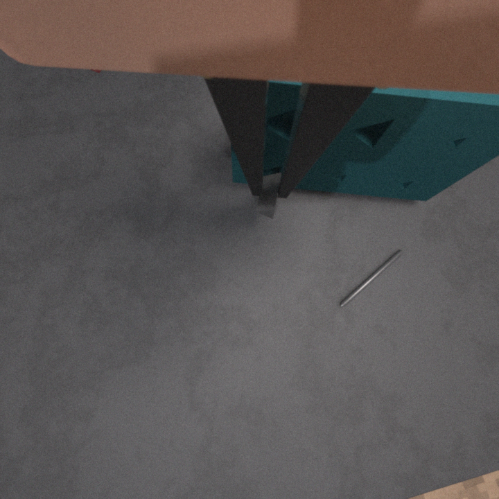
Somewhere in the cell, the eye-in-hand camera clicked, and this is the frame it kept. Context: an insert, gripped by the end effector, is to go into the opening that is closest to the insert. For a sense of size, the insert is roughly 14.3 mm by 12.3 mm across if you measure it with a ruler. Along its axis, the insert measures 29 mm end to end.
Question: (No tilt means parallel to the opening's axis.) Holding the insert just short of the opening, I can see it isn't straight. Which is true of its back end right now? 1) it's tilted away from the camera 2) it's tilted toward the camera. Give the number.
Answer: 2
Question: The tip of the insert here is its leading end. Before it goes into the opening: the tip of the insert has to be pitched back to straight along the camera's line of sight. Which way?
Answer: Toward the lens
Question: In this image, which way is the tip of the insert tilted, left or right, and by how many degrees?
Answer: Right, 6 degrees
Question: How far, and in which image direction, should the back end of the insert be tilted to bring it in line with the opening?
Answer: 6° to the right
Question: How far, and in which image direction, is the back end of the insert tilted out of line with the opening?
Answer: 6° to the left
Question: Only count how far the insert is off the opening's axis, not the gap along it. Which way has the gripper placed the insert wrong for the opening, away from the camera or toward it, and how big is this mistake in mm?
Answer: Toward the camera, 4 mm.
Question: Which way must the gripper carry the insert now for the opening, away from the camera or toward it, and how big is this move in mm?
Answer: Away from the camera, 4 mm.
